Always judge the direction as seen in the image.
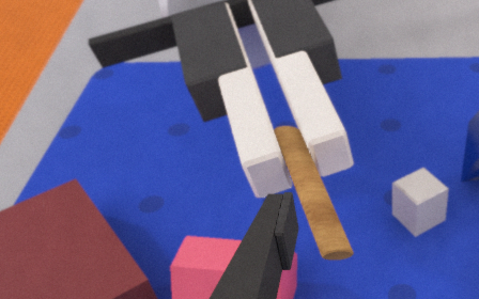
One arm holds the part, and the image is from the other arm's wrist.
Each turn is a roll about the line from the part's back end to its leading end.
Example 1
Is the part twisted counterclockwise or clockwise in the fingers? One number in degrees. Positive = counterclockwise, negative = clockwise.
-27
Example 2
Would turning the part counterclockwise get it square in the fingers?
Yes
